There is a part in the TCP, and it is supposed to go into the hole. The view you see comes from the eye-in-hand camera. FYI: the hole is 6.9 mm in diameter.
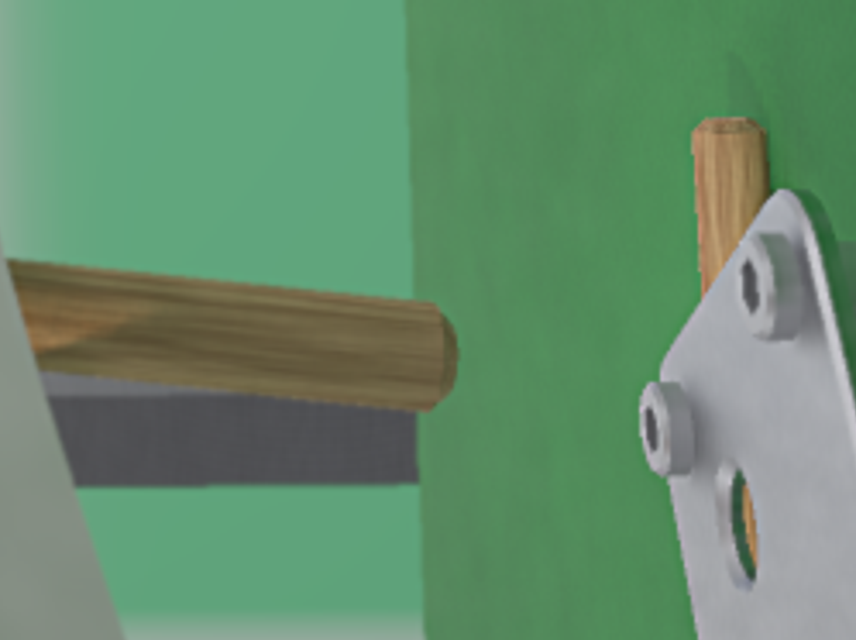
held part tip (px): (448, 358)
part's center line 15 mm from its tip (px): (200, 332)
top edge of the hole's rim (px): (729, 467)
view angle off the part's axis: 75°
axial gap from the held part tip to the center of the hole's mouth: 1.8 cm
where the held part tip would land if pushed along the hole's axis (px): (760, 354)
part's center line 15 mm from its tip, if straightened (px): (197, 362)
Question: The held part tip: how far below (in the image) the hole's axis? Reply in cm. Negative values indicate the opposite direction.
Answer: -1.0
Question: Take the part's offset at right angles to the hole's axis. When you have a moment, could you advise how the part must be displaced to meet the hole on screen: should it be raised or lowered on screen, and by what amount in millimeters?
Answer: Lowered, 10 mm
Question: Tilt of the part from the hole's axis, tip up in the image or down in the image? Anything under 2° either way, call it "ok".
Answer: down
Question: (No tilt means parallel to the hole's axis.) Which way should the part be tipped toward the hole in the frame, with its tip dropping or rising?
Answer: rising
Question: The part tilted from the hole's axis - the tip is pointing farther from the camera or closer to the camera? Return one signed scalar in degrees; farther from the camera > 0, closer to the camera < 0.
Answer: 5
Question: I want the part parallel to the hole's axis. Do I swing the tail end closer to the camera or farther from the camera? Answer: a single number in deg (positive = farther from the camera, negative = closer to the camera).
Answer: 5
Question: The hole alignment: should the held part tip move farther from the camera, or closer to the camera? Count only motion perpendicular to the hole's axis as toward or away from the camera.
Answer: farther
